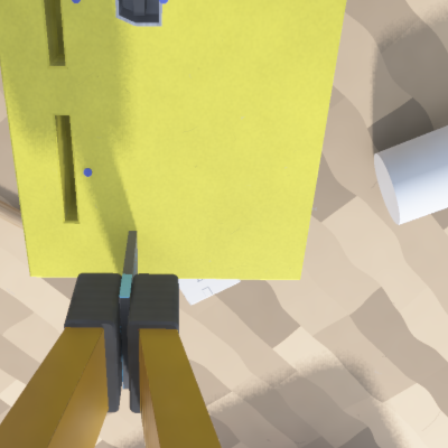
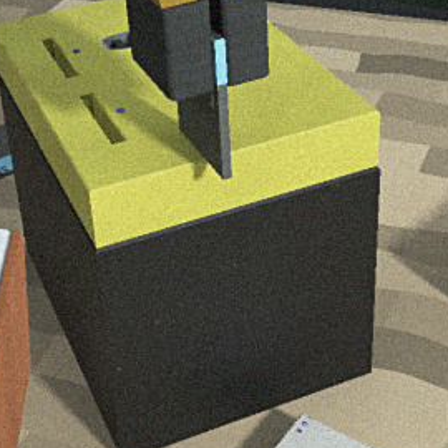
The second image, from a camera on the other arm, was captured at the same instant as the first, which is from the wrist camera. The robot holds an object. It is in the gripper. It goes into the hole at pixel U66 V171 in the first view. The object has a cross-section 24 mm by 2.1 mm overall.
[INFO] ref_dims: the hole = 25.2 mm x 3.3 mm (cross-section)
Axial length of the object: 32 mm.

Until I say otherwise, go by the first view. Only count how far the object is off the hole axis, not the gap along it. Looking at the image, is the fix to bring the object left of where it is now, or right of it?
The fix is to bring it left.
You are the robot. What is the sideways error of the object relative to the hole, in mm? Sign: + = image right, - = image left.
+21.0 mm
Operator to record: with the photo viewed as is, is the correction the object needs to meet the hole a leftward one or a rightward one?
Leftward
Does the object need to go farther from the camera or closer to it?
Closer to the camera, by 22.1 mm.
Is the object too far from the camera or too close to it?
Too far from the camera, by 22.1 mm.
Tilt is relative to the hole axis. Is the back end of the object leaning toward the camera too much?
Yes
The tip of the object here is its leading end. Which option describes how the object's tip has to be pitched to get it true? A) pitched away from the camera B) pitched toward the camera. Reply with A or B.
B
